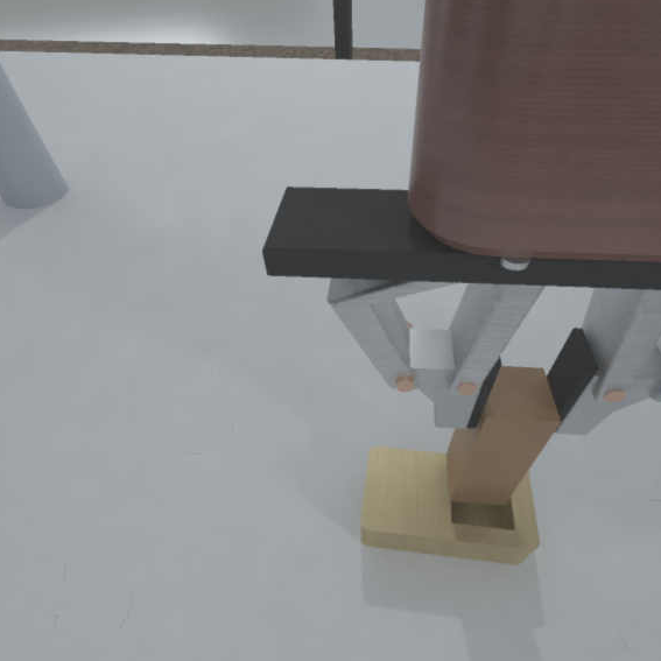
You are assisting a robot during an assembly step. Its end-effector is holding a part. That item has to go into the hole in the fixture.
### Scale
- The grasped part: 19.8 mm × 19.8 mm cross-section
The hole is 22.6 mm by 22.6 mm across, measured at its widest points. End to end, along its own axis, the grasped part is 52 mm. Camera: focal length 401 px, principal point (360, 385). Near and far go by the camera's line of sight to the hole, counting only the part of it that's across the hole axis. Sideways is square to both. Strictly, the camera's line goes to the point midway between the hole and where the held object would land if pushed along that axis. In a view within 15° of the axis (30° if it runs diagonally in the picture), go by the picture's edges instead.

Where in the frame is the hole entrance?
(480, 497)
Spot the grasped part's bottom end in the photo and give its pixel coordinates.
(474, 478)
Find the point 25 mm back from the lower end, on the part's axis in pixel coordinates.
(491, 443)
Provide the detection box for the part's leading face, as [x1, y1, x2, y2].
[446, 454, 504, 505]
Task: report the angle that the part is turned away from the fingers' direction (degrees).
2
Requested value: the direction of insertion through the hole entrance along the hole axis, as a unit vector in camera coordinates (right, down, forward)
[0.00, 0.63, 0.78]
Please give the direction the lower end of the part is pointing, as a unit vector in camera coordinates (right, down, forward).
[-0.02, 0.65, 0.76]
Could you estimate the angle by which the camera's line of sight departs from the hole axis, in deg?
28
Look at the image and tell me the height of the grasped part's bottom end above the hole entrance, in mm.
3.3
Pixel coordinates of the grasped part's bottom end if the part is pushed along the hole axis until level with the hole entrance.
(472, 482)
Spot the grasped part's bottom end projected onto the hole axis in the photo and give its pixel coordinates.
(482, 493)
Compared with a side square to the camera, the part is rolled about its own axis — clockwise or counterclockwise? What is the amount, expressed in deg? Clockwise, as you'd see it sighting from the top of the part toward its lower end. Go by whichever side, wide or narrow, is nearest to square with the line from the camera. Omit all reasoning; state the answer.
28° counterclockwise
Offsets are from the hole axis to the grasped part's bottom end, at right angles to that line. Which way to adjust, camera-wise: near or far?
Near.
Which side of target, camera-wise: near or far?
Far.
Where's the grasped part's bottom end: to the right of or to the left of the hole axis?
left
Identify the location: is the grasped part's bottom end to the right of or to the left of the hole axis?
left
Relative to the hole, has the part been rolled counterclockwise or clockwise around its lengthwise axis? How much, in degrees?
3° counterclockwise
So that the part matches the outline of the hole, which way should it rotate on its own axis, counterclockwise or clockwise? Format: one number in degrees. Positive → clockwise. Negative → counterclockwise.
3
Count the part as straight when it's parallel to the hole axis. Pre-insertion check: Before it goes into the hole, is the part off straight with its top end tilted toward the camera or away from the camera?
Its top end is tilted 2° away from the camera.
